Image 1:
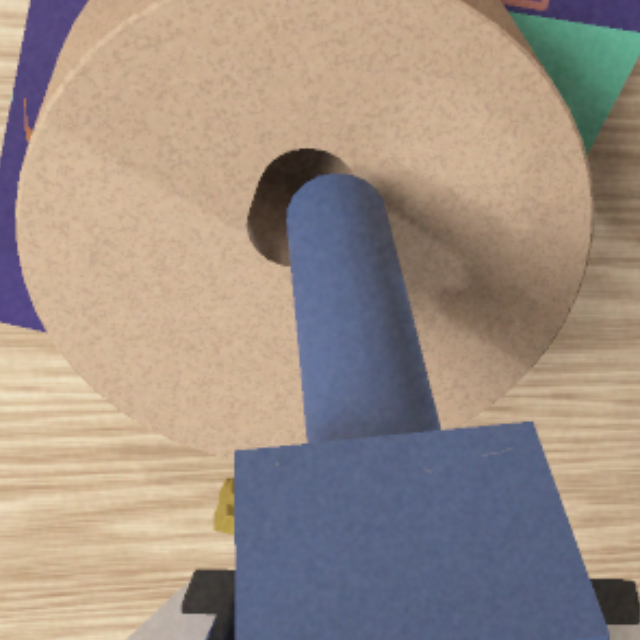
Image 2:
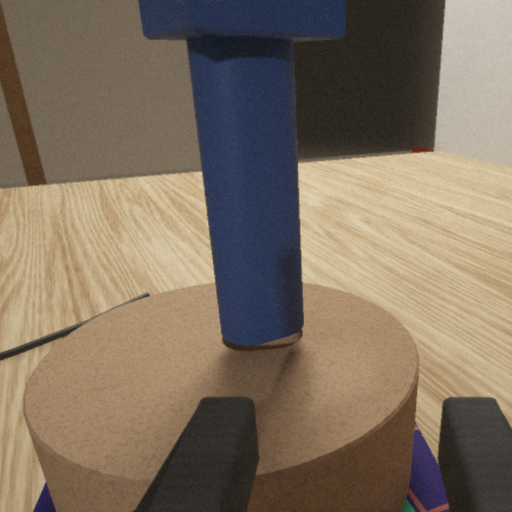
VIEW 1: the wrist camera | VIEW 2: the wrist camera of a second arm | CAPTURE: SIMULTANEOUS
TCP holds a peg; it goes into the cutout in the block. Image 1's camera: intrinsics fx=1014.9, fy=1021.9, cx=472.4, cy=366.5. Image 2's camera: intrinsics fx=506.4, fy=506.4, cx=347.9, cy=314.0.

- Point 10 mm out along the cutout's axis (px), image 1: (305, 234)
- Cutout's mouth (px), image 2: (262, 335)

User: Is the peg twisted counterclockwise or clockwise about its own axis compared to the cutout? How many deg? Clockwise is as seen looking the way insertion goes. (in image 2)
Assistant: Counterclockwise, 22°
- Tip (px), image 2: (263, 327)
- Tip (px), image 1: (338, 234)

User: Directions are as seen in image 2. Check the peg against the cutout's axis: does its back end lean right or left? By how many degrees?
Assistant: 0°
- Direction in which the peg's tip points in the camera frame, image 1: [-0.19, -0.60, 0.78]
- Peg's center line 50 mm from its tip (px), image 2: (251, 171)
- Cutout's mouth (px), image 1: (302, 210)
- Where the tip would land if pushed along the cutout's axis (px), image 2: (264, 345)
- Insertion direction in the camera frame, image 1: [-0.19, -0.60, 0.78]
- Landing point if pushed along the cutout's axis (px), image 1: (335, 218)

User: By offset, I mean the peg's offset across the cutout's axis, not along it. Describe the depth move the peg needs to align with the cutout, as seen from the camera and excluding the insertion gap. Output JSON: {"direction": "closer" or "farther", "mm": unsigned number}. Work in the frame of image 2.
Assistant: {"direction": "farther", "mm": 7}

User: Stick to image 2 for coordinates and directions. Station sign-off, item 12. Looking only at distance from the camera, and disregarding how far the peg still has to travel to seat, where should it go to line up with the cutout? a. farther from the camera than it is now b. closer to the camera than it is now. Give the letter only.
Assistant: a
